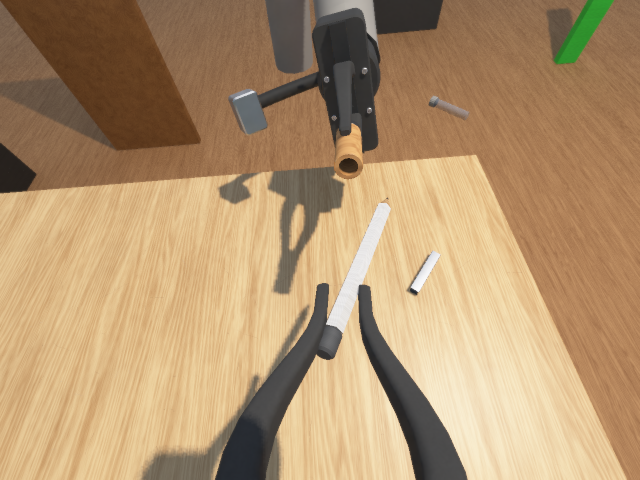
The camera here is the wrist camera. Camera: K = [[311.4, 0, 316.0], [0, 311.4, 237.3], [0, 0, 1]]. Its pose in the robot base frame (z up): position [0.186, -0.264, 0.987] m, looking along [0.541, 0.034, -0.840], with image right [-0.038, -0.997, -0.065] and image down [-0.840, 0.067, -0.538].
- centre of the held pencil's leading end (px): (387, 198)
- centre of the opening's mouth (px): (348, 167)
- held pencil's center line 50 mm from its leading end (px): (364, 253)
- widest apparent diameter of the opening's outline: 19 px
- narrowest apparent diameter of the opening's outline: 17 px
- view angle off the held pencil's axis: 36.0 degrees
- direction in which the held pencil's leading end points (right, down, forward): [0.38, -0.64, 0.67]
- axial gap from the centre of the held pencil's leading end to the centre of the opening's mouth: 7 mm
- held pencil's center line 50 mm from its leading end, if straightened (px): (396, 256)
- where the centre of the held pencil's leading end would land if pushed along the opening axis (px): (386, 192)
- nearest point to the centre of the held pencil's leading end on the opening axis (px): (348, 172)

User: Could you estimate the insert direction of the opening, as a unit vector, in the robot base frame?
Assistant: [0.96, -0.10, -0.26]

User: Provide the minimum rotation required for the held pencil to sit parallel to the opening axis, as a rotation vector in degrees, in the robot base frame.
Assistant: [5, 0, 17]

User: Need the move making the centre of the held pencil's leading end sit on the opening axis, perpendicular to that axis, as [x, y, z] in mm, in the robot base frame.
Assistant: [7.1, 23.6, 16.9]

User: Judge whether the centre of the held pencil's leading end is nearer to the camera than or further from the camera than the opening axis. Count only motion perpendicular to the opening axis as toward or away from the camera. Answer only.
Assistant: further

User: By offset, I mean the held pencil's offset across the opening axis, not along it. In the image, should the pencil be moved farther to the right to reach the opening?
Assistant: No

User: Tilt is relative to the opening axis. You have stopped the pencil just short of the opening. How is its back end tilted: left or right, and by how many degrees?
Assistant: Left, 17.8°

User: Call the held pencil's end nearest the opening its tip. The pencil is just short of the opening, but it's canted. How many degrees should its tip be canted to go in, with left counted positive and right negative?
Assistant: +17.8°

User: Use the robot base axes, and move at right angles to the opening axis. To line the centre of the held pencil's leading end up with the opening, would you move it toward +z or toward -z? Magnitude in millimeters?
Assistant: +z, 17 mm
